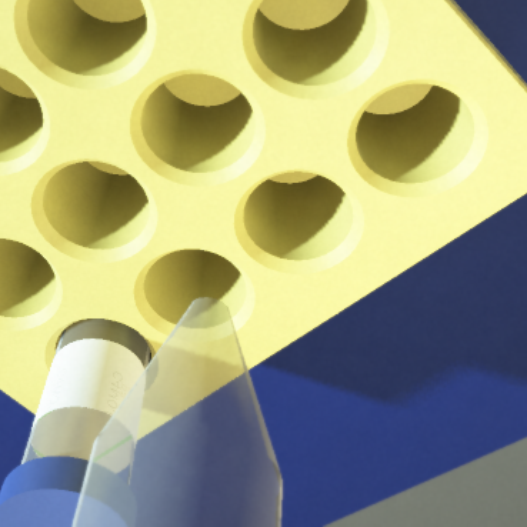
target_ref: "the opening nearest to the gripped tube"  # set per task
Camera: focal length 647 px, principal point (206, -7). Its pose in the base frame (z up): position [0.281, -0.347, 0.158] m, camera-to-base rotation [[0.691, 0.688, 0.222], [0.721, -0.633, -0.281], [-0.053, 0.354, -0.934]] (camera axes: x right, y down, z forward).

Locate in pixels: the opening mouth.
(197, 130)
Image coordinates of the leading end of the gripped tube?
(210, 309)
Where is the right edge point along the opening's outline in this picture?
(255, 135)
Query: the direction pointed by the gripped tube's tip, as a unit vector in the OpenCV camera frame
[0.14, -0.51, 0.85]
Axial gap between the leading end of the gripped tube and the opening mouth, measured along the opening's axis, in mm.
42.4 mm
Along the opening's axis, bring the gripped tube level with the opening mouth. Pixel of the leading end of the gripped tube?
(220, 141)
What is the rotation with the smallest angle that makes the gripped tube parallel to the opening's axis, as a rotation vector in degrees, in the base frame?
[-11, -4, 0]
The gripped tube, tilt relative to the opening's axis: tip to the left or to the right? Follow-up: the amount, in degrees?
4.5 degrees right
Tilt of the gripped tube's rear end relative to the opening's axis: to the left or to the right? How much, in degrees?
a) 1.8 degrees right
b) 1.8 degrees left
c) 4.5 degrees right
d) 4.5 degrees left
d
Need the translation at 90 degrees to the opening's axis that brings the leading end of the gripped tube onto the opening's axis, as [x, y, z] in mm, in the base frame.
[-5.0, -1.6, 0.0]
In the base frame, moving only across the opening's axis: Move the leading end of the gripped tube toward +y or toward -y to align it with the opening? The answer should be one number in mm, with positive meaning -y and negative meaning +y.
1.6
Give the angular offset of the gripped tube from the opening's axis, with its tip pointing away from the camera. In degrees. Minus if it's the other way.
-10.8
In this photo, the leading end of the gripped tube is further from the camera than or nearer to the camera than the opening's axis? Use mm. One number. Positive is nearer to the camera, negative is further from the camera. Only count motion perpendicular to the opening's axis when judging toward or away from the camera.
-2.1
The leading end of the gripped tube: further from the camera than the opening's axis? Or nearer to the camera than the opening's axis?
further
